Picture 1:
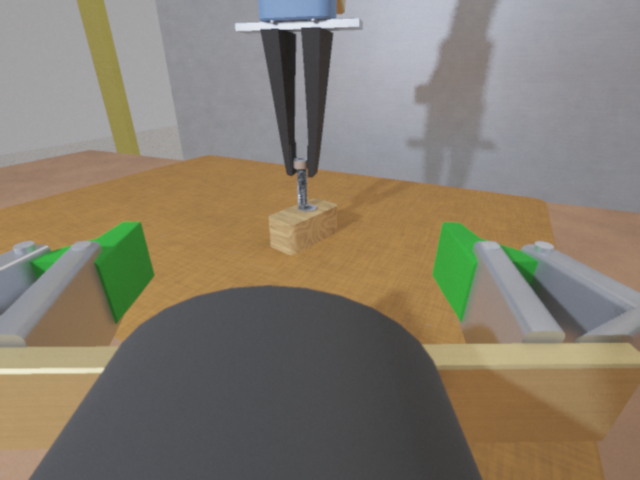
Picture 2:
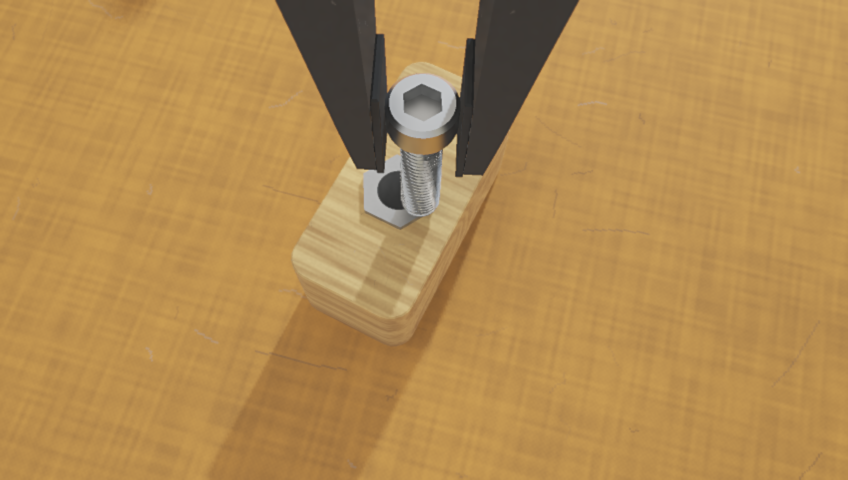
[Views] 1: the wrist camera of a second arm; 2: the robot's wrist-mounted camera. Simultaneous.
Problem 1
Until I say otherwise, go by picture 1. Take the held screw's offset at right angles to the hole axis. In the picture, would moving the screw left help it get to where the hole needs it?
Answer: No
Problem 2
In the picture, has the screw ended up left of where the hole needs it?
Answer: Yes
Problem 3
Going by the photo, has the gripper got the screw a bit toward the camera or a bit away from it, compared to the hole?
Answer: A bit away from the camera, 5 mm.
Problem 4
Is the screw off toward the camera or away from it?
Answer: away
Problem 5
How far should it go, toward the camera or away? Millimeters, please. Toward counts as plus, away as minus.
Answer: +5 mm
